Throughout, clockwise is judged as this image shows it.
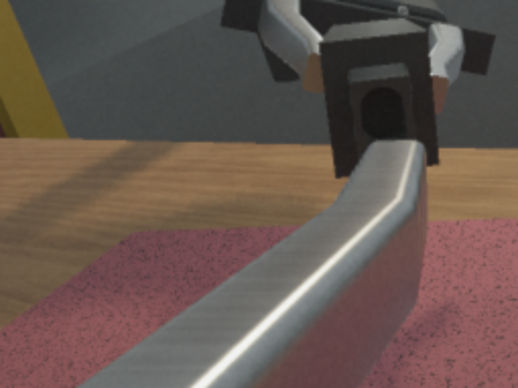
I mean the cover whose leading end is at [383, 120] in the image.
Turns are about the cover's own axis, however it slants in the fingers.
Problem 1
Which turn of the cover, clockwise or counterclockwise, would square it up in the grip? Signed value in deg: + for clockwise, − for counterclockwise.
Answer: 18

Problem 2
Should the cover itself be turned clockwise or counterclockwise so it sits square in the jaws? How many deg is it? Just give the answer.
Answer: 18 deg clockwise
